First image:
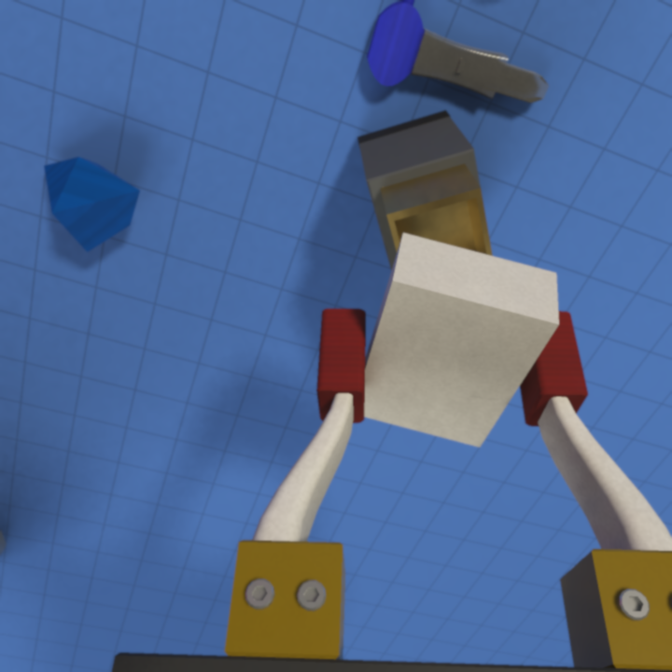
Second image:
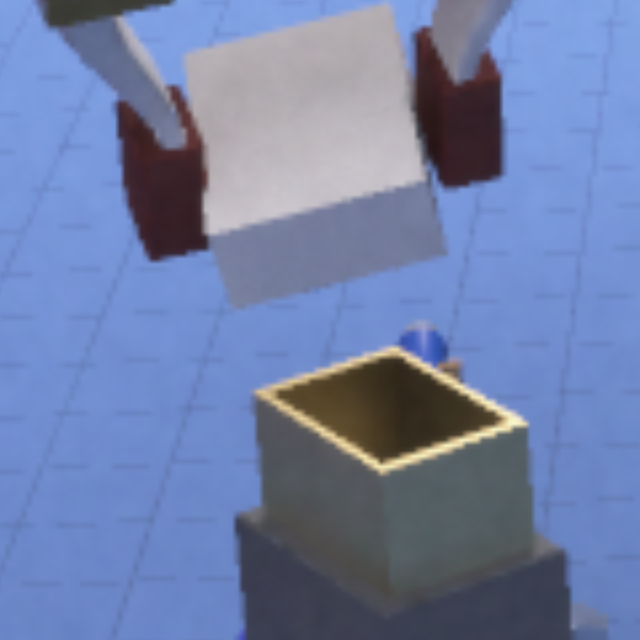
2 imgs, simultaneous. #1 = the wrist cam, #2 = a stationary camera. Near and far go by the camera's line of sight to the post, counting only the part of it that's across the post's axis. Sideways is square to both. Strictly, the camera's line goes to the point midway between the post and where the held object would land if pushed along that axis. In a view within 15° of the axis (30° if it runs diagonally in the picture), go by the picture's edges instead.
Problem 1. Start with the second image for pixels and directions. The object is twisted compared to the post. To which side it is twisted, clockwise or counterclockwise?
Clockwise
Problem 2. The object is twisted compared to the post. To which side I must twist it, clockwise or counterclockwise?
Counterclockwise
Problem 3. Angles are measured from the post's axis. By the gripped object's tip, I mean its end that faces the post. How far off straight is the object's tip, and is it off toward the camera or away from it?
17°, away from the camera
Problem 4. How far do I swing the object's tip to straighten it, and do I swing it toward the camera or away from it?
17°, toward the camera
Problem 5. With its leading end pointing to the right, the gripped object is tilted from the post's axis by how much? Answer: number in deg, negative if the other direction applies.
+10
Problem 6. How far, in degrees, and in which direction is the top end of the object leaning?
10° to the left
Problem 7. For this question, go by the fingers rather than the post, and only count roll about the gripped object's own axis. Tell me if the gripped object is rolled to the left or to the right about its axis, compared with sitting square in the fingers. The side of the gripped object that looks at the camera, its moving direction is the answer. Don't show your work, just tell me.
left
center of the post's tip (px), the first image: (447, 264)
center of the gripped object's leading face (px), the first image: (447, 324)
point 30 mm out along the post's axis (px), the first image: (469, 321)
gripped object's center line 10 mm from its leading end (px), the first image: (443, 358)
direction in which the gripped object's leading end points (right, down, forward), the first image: [0.19, -0.72, 0.66]
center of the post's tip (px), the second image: (388, 406)
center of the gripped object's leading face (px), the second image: (325, 191)
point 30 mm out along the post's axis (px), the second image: (373, 220)
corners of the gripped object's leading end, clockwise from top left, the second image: (208, 128), (411, 77), (448, 256), (233, 312)
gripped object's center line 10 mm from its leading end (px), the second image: (308, 138)
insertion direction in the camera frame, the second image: [0.00, 0.94, 0.35]
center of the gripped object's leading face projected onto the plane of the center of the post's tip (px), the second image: (343, 409)
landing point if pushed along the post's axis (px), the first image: (425, 257)
